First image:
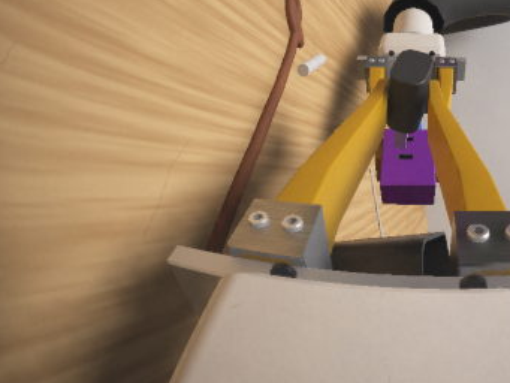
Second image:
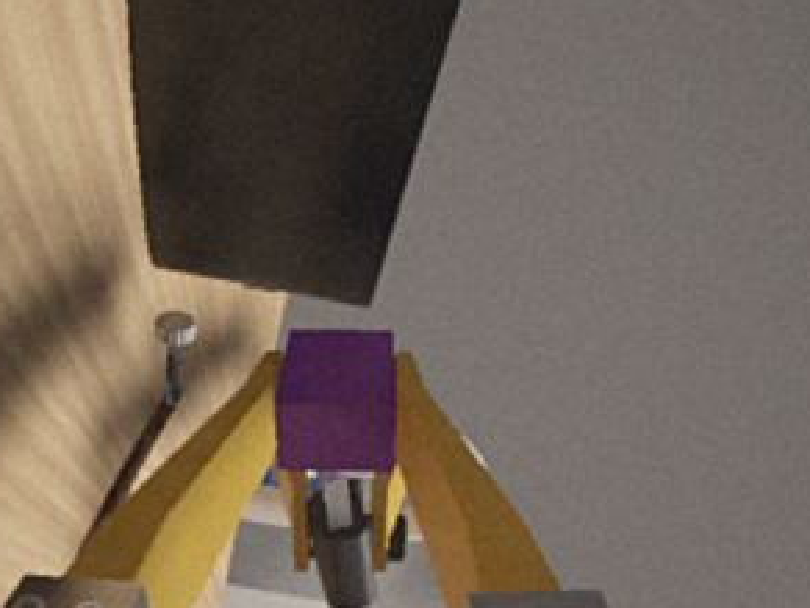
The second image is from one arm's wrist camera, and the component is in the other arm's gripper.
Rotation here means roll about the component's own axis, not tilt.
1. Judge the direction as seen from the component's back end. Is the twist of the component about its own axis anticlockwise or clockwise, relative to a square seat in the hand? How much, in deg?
Clockwise, 14°
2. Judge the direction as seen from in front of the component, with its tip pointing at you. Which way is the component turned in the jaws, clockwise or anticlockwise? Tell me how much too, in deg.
Anticlockwise, 14°
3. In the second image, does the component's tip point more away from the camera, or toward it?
Toward
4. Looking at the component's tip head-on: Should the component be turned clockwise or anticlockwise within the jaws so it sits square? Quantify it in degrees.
Clockwise, 14°
